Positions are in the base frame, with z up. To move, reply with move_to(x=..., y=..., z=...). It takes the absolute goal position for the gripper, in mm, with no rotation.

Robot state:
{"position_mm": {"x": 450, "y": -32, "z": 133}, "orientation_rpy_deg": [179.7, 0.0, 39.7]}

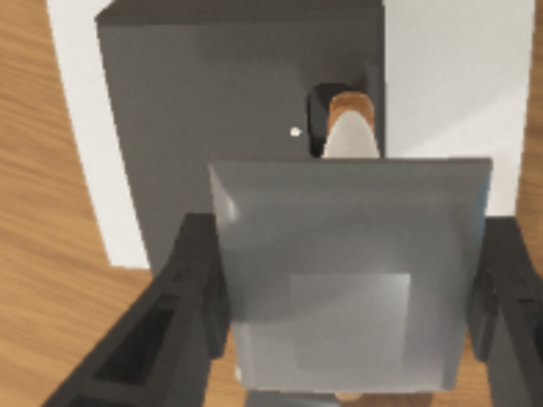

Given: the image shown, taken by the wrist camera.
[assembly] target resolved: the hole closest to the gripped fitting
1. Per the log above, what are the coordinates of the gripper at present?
{"x": 450, "y": -32, "z": 133}
